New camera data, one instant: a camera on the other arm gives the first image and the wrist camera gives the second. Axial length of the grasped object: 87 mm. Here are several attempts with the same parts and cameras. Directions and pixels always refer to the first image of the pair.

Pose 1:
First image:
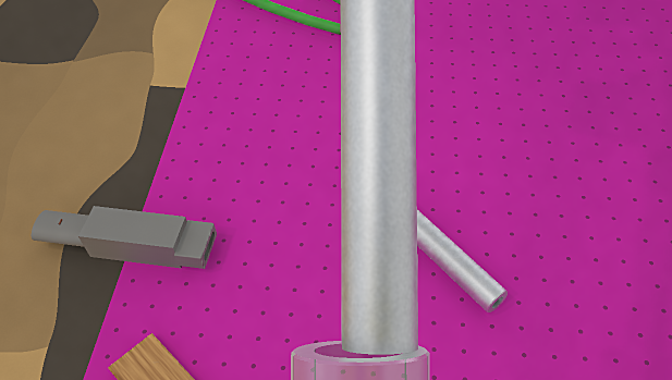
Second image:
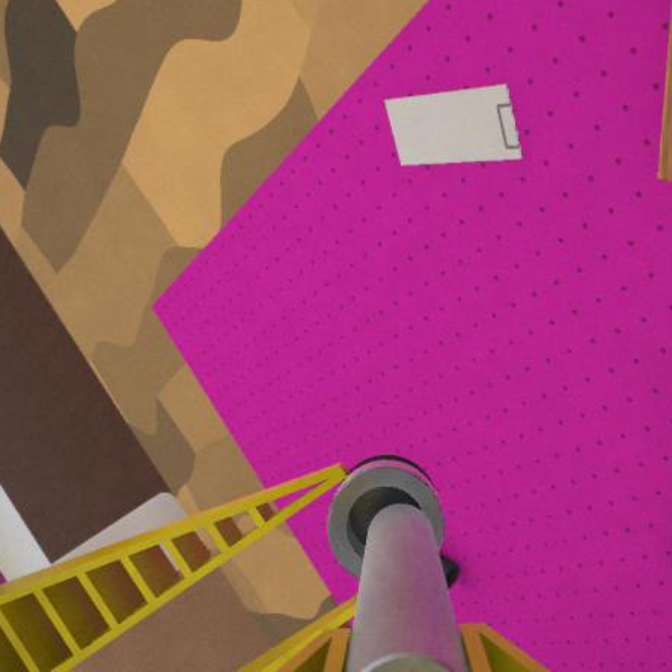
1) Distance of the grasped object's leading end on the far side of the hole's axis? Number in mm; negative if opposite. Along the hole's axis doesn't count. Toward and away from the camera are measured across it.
1.2

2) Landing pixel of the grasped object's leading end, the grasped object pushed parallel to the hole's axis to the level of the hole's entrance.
x=380, y=348

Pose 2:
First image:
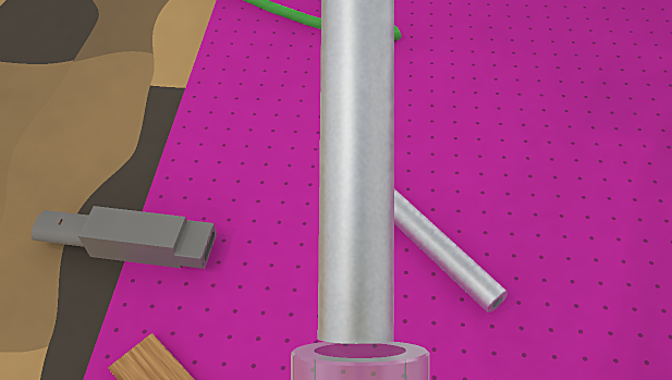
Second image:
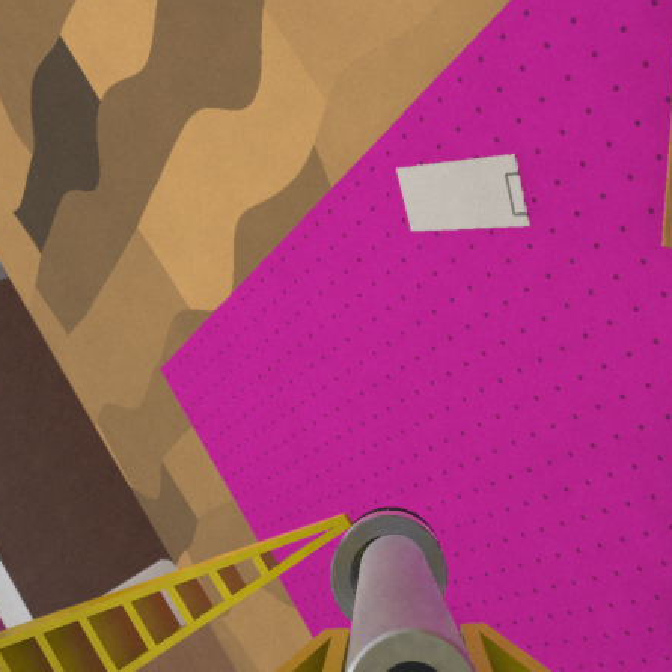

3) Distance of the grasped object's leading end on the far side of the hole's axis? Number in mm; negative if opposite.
1.4

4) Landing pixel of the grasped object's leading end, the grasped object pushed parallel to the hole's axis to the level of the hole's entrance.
x=355, y=348

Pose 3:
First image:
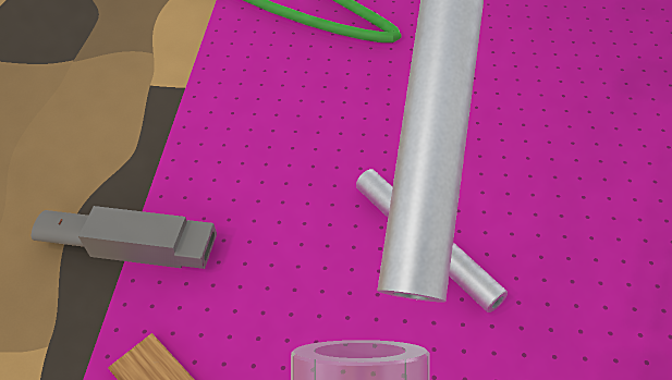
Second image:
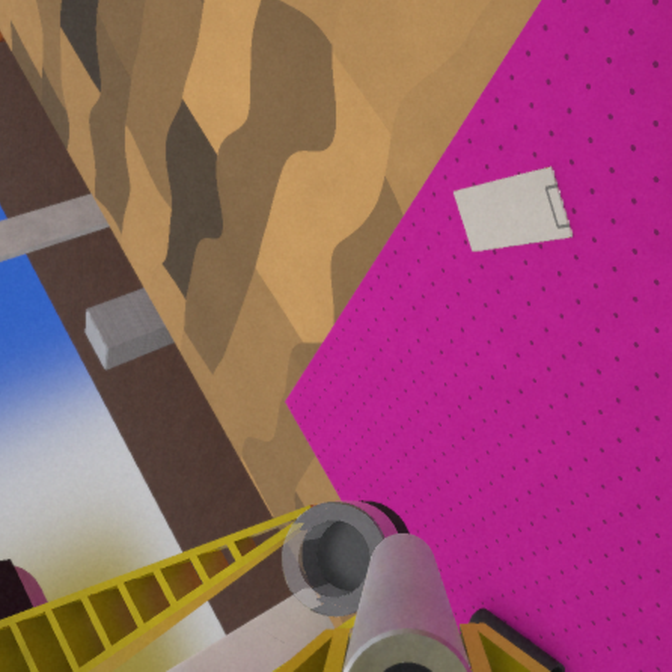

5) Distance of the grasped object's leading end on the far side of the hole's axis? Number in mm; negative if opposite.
12.6

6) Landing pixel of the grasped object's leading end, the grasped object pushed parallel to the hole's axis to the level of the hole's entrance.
x=411, y=338

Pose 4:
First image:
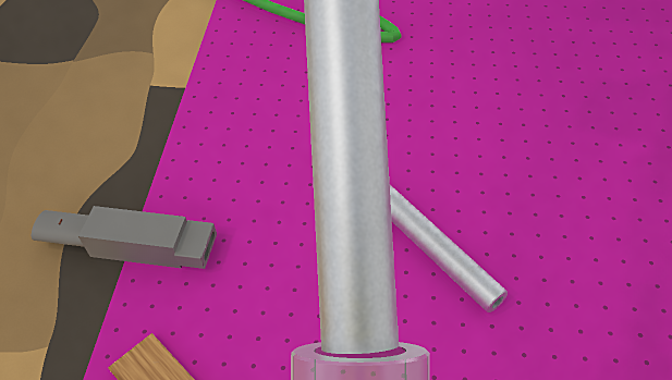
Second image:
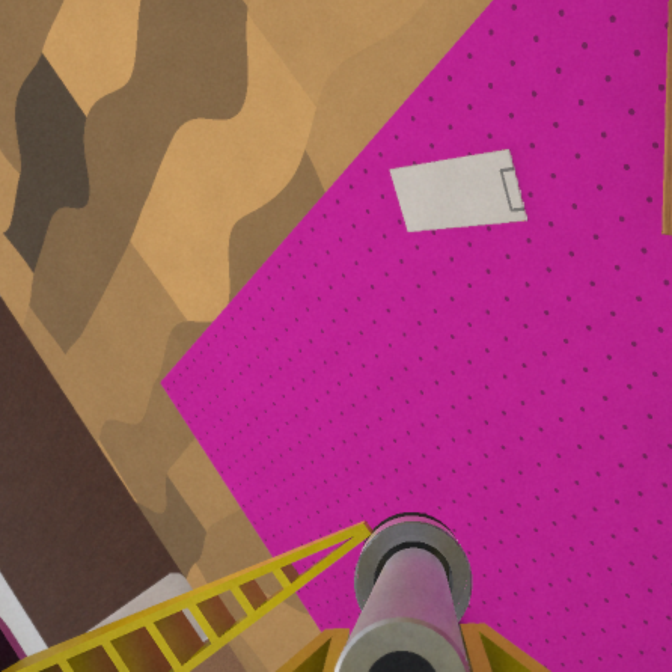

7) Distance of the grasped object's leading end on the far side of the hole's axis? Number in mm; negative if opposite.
0.0

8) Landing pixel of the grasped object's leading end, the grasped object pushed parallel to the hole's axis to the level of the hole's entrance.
x=360, y=350

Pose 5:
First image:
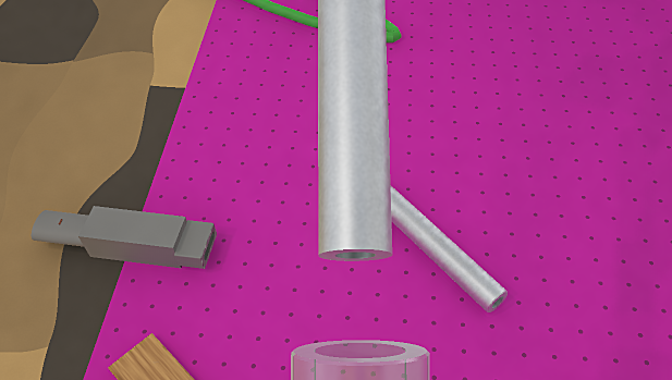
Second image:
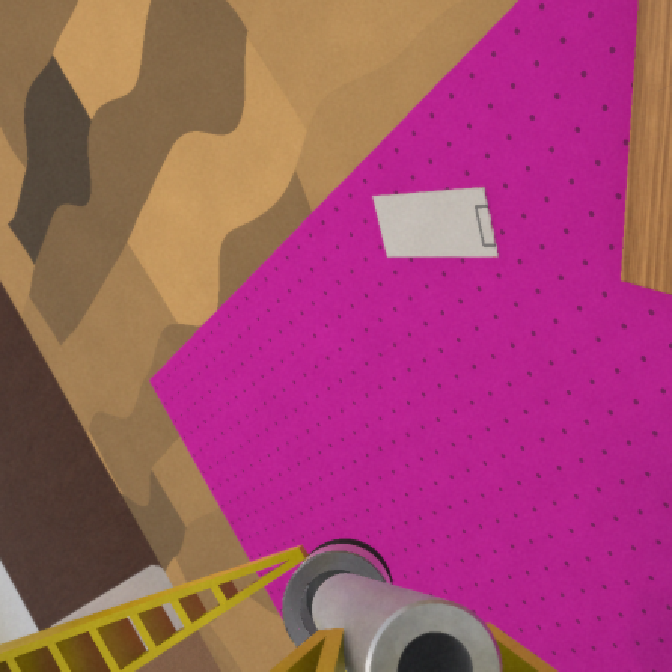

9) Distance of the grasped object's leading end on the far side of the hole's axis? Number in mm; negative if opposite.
3.5

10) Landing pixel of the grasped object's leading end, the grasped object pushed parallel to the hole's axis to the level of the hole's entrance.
x=355, y=346

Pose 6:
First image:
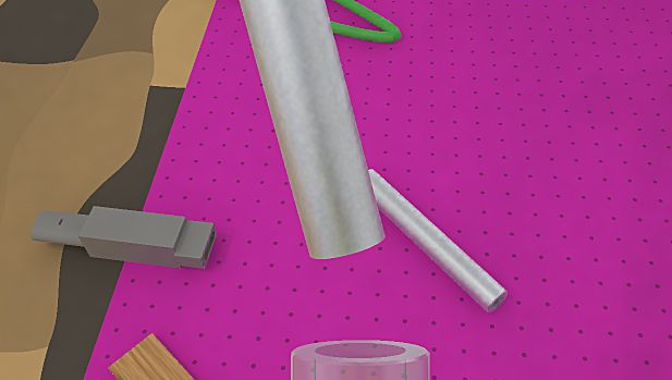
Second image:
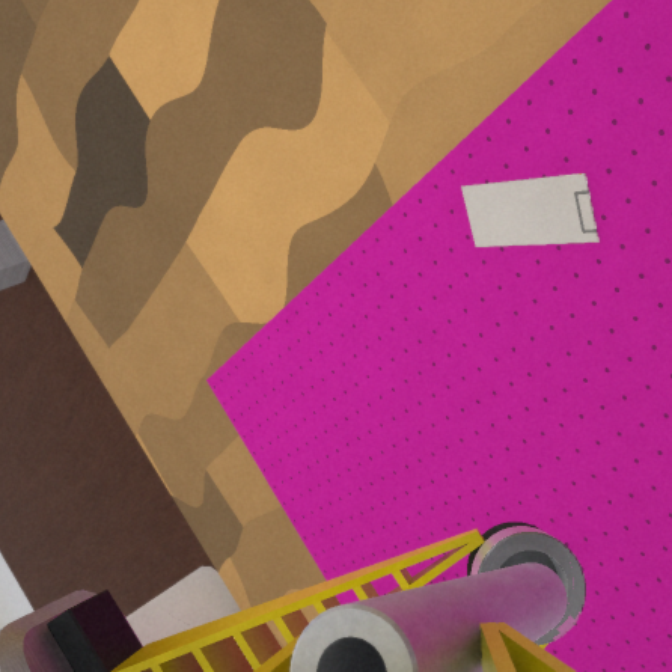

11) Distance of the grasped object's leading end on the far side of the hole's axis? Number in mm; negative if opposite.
-1.3

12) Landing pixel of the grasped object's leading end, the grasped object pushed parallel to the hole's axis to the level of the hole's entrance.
x=347, y=351
